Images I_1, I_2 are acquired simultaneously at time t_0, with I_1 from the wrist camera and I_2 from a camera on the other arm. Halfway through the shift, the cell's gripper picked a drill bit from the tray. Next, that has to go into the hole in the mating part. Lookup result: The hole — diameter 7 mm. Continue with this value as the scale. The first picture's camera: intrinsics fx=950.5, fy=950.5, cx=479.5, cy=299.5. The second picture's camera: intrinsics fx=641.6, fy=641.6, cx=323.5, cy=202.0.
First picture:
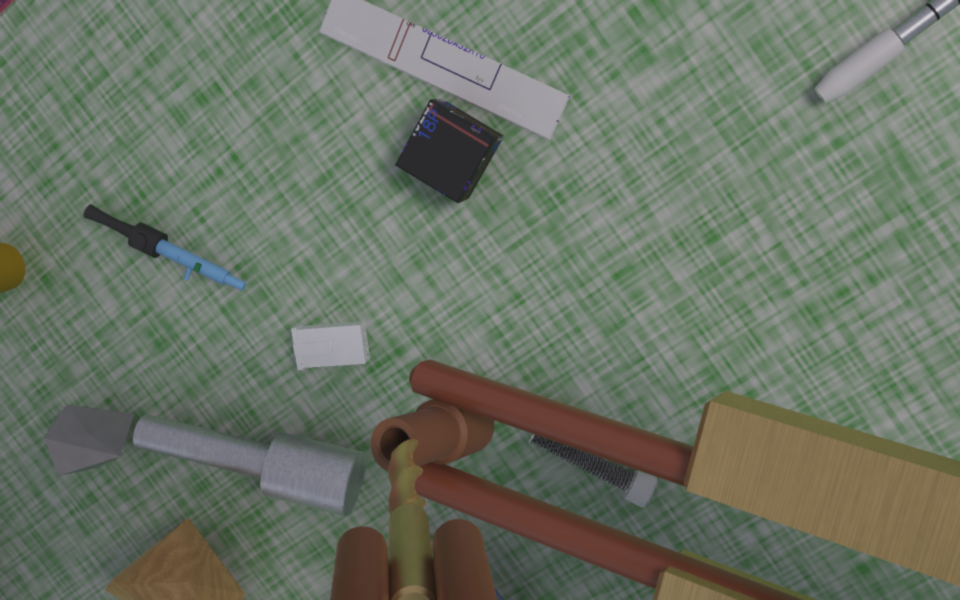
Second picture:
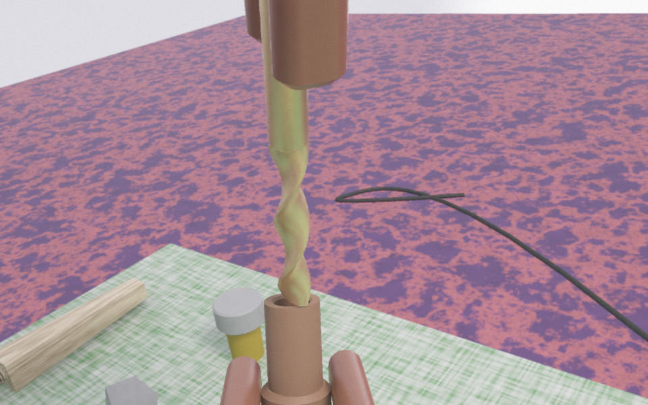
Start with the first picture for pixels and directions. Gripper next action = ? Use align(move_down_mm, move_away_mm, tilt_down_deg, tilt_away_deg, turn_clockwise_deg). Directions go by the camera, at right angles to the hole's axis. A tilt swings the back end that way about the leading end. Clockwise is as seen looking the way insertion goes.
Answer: align(-1.3, 2.8, -17, 27, 0)
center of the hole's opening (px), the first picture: [394, 445]
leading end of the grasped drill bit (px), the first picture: [404, 449]
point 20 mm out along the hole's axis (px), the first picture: [335, 464]
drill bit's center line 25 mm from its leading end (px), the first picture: [407, 497]
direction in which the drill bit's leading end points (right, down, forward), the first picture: [-0.10, -0.16, 0.98]
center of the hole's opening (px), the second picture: [291, 300]
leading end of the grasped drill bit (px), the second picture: [294, 297]
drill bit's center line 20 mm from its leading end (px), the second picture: [291, 217]
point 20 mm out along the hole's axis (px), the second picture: [287, 196]
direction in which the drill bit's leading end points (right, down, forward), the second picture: [0.00, 0.76, 0.65]
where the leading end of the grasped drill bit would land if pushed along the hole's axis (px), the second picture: [294, 304]
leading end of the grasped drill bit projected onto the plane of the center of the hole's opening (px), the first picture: [408, 448]
